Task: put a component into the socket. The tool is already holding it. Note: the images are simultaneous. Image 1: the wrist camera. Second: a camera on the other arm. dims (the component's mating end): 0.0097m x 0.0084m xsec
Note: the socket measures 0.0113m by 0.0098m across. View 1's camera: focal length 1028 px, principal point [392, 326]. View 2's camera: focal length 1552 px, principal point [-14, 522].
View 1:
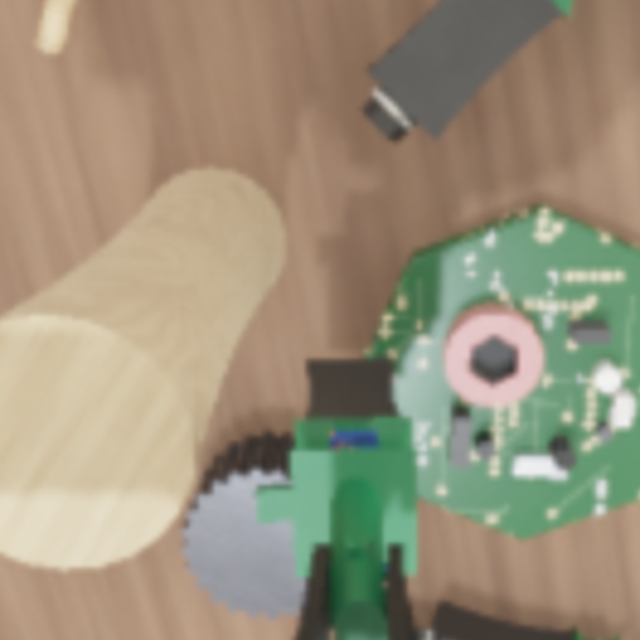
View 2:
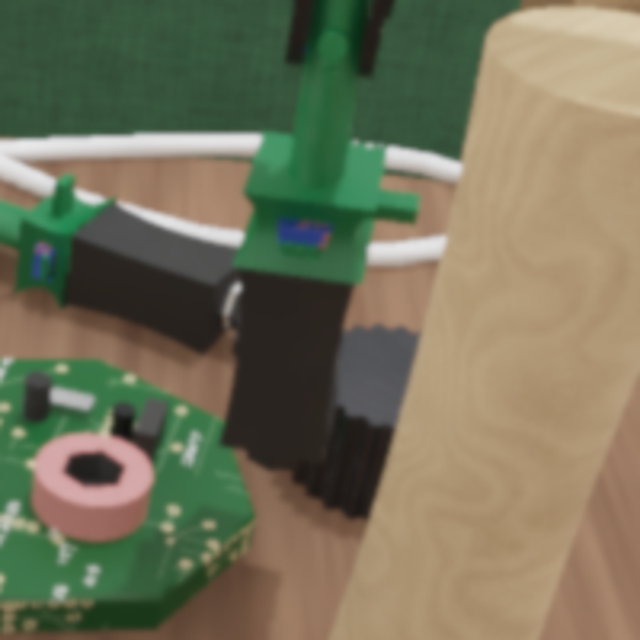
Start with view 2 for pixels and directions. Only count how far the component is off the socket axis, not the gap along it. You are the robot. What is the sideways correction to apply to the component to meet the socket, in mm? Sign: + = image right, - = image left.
-28.1 mm
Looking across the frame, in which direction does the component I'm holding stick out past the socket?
To the right.
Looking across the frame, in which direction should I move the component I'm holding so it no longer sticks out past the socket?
To the left.
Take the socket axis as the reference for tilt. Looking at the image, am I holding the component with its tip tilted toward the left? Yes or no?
No
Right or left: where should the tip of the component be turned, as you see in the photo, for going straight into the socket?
left
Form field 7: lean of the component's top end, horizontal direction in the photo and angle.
Left, 3°
